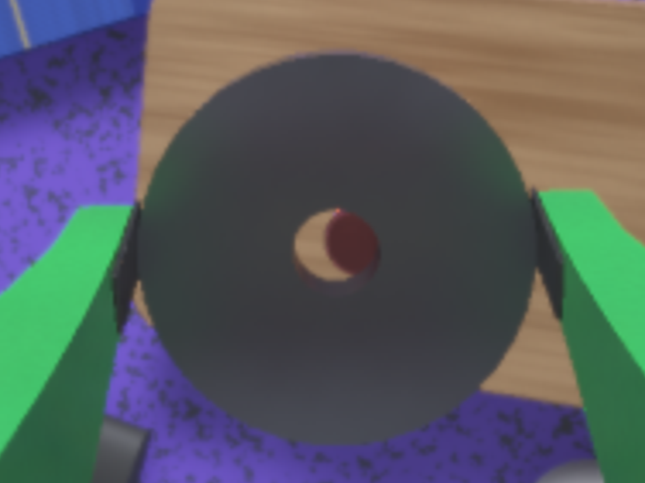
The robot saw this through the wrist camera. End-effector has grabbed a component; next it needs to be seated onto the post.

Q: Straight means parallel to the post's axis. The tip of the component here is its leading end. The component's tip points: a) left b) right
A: a

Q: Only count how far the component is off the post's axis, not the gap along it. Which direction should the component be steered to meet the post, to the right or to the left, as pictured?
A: It should be steered to the right.

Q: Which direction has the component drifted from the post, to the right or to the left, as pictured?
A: It has drifted to the left.

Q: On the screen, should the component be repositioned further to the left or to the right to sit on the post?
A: It should be repositioned further to the right.

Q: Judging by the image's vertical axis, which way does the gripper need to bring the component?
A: Down

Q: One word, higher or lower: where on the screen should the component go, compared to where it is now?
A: lower
